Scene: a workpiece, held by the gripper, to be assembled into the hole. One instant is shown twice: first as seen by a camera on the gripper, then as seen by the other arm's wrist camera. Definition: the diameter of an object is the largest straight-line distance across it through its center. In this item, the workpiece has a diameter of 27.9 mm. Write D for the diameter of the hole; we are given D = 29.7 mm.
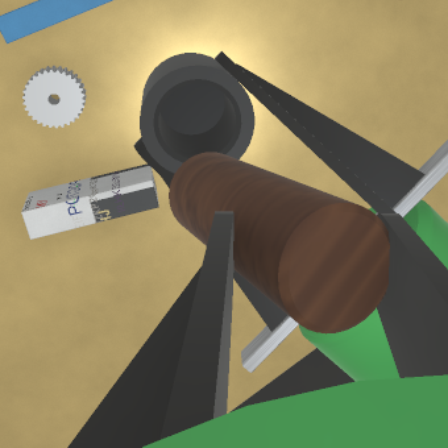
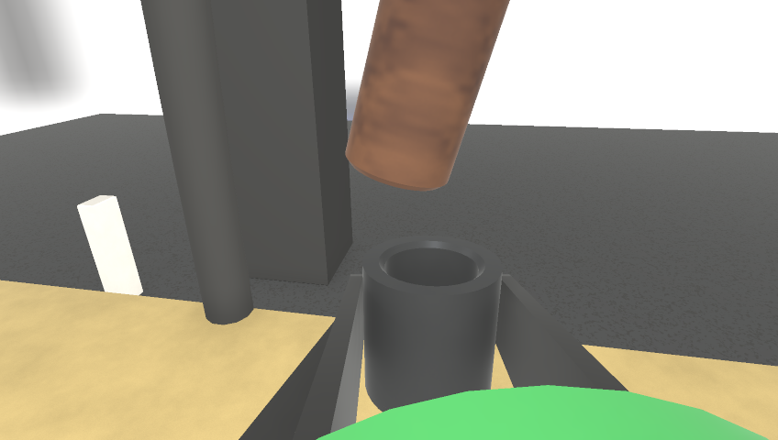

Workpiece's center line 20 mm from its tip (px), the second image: (417, 95)
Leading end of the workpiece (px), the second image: (395, 170)
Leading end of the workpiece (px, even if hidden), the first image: (207, 192)
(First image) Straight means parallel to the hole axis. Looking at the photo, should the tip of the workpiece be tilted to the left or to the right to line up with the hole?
To the right.
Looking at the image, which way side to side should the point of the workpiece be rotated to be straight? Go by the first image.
Right
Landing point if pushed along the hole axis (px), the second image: (395, 279)
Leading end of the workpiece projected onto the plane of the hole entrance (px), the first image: (201, 165)
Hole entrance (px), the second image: (431, 260)
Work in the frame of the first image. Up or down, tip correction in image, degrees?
Up 7°
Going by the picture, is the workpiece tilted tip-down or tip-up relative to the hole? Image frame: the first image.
tip-down
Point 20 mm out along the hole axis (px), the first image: (201, 135)
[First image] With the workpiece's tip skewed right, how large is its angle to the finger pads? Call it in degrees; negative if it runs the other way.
-22
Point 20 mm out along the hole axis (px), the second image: (433, 200)
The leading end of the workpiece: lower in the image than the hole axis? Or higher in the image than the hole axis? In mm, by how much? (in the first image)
17.1 mm lower
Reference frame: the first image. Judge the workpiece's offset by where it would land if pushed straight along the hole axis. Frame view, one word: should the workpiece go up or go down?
up
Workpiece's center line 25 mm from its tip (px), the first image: (234, 207)
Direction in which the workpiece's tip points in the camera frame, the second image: [-0.25, 0.88, 0.41]
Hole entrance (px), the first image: (198, 122)
